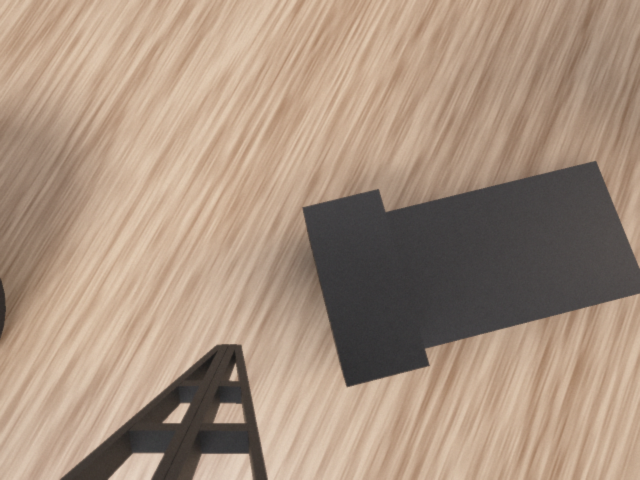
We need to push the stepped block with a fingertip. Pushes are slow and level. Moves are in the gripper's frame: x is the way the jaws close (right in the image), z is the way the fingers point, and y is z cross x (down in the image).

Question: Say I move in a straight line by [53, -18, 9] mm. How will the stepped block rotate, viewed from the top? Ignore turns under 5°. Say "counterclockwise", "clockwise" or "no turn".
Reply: no turn

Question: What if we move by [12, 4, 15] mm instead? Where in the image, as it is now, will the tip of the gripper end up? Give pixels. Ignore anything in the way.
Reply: [273, 337]

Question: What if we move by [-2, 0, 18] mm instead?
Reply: [234, 324]

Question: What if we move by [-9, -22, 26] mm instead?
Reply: [218, 259]
